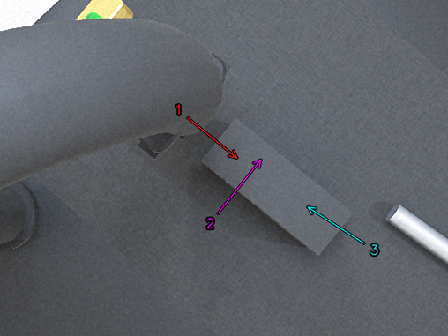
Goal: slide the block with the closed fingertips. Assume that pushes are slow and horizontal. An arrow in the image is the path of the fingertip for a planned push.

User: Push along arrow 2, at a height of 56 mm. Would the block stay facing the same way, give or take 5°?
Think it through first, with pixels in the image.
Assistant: The push goes from (217, 213) to (260, 159).
In the image, it goes mostly up.
The center of mass is at (273, 186).
The push's line passes left of the center of mass.
Pushing up, left of the center of mass, turns it clockwise.
Answer: No.
